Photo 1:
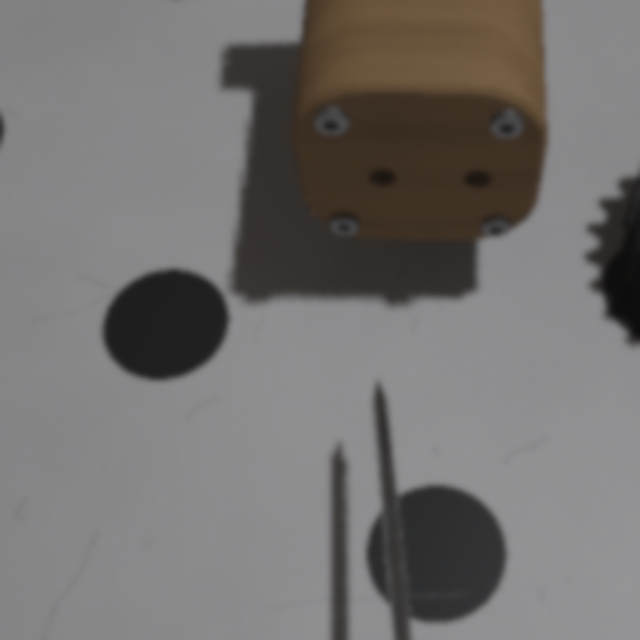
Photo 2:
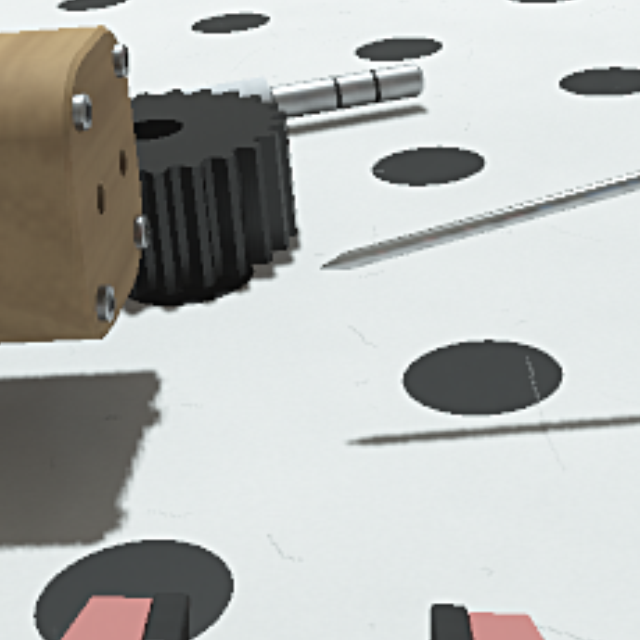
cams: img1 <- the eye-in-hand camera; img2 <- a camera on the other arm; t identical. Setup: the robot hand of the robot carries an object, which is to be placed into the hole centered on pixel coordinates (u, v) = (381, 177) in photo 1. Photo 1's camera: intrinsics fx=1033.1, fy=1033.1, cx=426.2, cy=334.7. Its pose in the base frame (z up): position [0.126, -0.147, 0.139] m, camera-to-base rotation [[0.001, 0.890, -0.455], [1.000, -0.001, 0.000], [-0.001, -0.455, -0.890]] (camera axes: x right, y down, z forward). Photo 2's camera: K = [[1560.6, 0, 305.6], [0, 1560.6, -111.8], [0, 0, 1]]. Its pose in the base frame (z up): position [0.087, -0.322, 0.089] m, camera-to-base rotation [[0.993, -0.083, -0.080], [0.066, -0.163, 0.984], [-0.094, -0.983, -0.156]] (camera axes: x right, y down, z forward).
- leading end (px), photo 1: (377, 380)
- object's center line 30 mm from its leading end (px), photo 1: (399, 602)
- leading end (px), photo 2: (320, 268)
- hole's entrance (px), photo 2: (100, 198)
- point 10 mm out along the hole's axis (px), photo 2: (186, 193)
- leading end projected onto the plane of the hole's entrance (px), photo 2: (110, 279)
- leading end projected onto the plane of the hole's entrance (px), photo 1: (385, 219)

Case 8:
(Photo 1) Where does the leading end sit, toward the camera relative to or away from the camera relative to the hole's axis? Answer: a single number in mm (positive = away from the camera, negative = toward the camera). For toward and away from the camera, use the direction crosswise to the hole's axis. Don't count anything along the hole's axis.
+9.9

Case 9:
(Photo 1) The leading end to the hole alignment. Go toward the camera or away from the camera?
toward

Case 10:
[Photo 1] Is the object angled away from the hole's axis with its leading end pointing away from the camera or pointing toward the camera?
away

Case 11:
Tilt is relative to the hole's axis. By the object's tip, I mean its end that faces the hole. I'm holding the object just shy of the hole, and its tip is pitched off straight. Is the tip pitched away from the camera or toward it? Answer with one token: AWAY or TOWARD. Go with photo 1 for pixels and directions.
AWAY

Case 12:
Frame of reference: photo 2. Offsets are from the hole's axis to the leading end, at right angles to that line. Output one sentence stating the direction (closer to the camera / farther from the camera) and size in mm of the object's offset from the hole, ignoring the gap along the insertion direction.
The object is 3.7 mm farther from the camera.
